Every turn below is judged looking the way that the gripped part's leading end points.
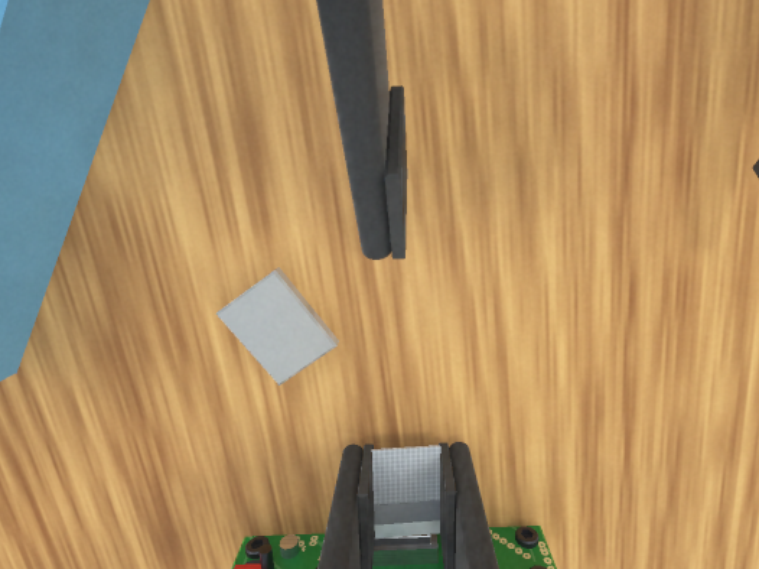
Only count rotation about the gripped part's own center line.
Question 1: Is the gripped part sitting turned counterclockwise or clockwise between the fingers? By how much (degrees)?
Counterclockwise, 4 deg
